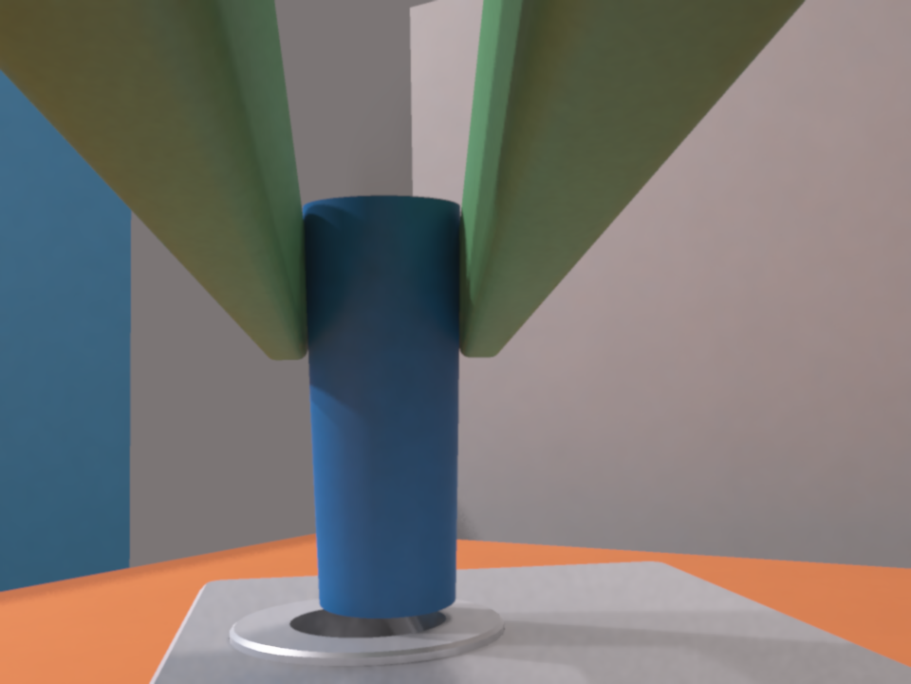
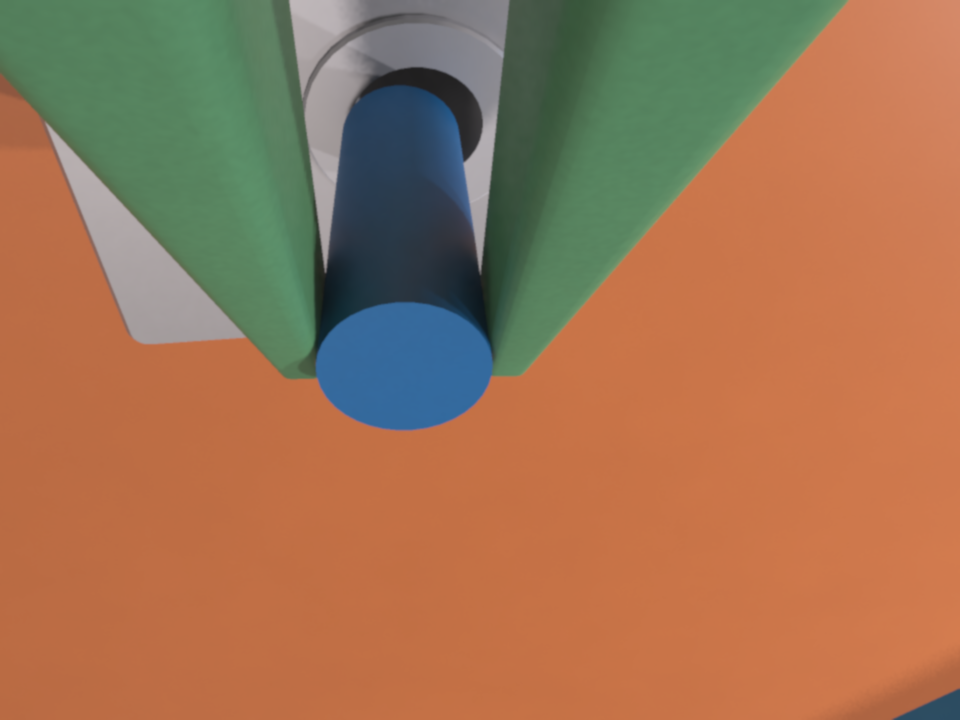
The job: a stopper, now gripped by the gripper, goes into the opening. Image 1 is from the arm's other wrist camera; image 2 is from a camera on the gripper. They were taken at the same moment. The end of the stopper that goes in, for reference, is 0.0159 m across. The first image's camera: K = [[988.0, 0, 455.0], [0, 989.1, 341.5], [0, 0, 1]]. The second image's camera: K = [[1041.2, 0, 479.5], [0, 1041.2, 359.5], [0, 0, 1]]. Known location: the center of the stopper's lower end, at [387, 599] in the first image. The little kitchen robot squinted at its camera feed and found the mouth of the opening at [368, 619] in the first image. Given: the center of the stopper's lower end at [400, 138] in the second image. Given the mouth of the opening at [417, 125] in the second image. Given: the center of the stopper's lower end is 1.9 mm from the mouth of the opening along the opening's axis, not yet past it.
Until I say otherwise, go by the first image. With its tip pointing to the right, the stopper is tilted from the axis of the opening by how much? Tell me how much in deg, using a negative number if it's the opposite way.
0
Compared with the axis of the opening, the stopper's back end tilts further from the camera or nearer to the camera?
Nearer
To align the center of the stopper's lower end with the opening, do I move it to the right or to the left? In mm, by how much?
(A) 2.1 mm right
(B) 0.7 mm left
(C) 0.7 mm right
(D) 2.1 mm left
D
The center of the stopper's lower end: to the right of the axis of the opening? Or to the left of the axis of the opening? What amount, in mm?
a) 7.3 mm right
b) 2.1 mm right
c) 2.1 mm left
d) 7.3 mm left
b
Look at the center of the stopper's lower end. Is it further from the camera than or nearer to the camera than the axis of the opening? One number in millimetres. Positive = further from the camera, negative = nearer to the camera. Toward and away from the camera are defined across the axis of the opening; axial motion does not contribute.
0.6
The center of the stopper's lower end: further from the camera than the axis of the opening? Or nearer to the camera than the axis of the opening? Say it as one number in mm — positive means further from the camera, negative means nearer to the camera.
0.6
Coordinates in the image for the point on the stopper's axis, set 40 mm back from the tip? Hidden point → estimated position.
[382, 226]
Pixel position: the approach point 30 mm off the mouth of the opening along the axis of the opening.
[365, 337]
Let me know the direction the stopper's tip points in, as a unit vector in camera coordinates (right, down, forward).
[0.02, 1.00, -0.01]
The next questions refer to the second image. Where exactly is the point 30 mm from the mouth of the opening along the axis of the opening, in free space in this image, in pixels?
[422, 286]
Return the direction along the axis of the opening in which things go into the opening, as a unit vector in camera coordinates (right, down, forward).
[-0.06, -0.72, 0.69]
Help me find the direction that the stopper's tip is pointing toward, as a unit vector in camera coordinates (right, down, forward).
[-0.06, -0.68, 0.73]
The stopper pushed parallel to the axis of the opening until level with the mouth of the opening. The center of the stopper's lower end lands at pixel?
[400, 129]
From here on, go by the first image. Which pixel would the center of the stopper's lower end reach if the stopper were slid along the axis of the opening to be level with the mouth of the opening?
[388, 617]
